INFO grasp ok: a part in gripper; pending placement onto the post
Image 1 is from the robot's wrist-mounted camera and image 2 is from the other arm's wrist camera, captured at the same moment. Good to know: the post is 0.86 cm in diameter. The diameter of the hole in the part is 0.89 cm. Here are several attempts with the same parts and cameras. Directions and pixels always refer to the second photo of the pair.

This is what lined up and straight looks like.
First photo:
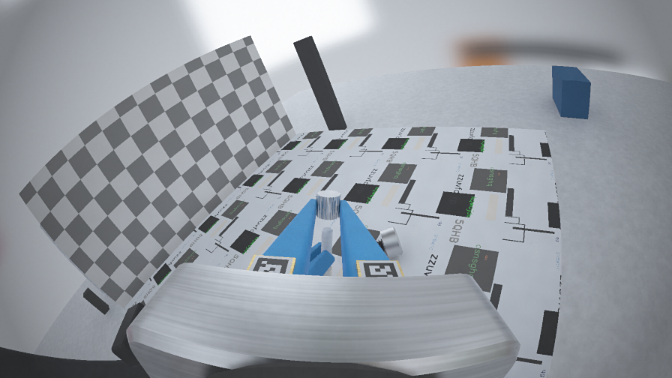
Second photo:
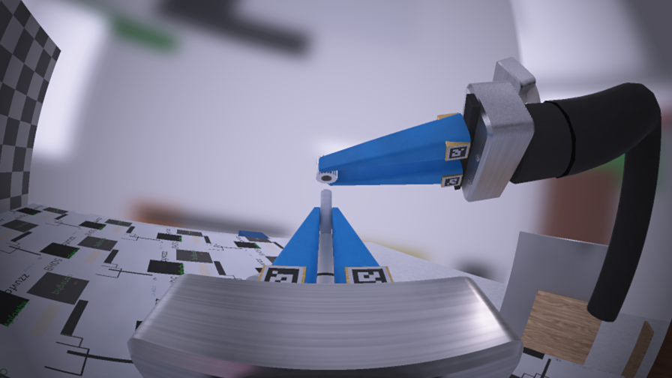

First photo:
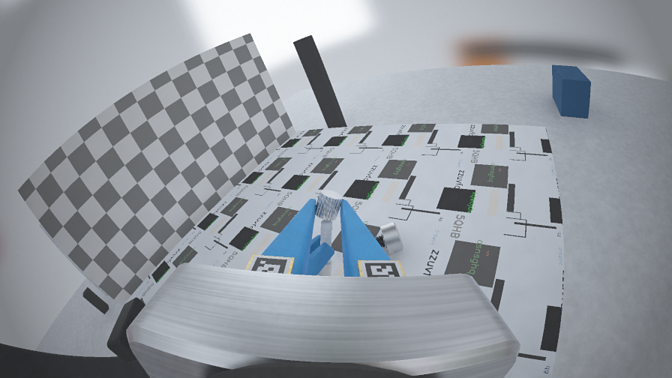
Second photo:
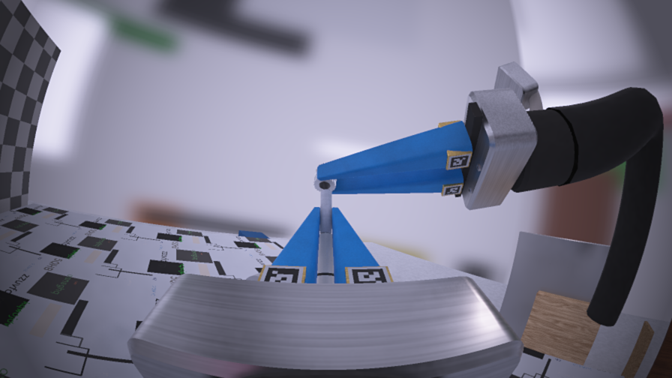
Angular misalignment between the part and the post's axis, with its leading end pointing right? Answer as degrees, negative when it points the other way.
-5.1
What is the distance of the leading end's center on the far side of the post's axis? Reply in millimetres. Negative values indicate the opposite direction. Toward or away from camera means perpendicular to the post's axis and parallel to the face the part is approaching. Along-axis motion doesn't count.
-1
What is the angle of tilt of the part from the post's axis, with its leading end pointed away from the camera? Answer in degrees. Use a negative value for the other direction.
-13.6
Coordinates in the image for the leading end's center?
[324, 185]
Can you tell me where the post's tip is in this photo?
[326, 190]
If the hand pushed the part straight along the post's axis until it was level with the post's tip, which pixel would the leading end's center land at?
[324, 190]

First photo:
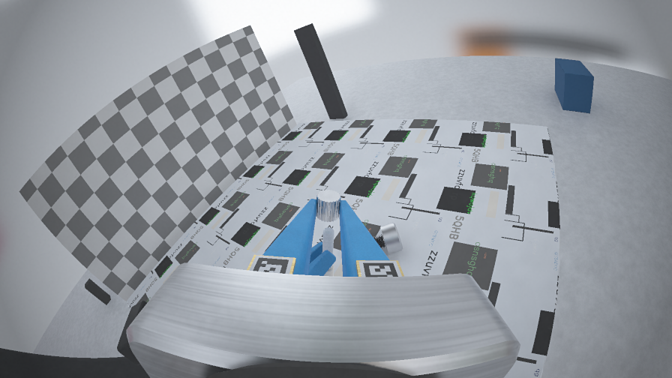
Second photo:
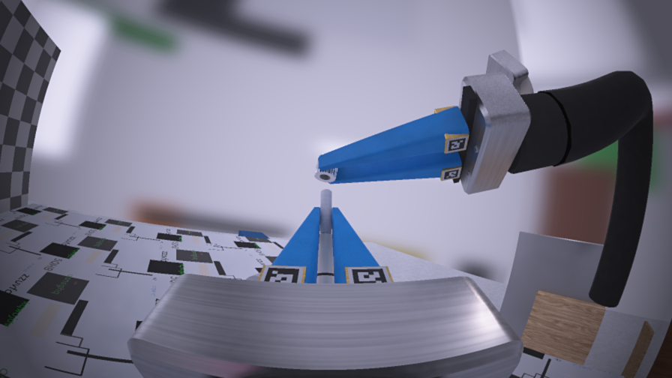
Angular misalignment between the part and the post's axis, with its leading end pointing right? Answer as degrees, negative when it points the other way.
-9.4
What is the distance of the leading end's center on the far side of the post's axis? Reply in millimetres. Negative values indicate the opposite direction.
-1
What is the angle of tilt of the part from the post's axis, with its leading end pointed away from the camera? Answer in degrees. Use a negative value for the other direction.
2.2
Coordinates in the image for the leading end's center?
[324, 177]
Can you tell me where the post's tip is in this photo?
[326, 190]
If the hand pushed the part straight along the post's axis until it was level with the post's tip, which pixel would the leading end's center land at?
[324, 190]

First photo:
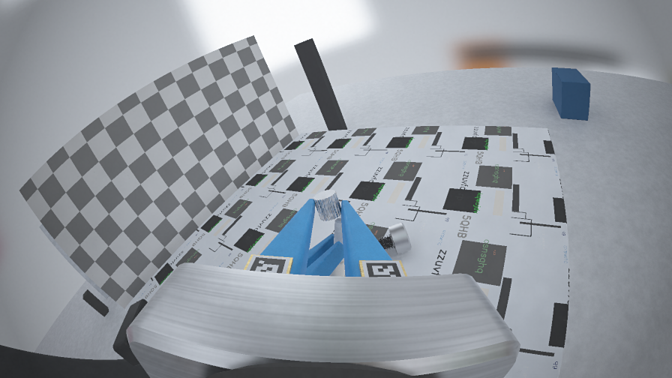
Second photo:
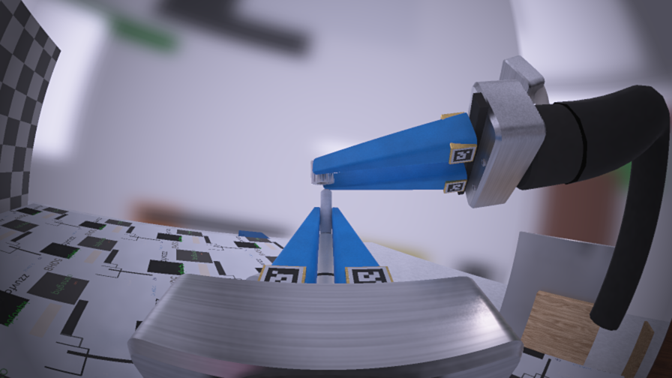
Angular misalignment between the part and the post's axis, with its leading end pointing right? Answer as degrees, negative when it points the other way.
3.3
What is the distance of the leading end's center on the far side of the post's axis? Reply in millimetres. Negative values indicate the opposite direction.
-7
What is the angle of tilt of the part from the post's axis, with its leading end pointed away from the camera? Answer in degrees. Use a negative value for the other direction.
19.7
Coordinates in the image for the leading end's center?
[322, 183]
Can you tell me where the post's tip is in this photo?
[326, 190]
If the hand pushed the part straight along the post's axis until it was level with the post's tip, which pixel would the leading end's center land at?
[322, 186]
